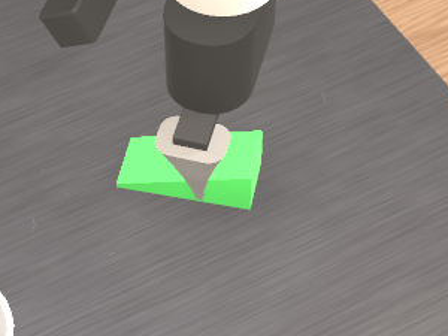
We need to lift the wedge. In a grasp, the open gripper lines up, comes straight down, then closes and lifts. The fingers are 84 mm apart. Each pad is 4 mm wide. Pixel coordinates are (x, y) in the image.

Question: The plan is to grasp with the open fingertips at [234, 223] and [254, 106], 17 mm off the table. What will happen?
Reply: It's held firmly, and lifts cleanly.
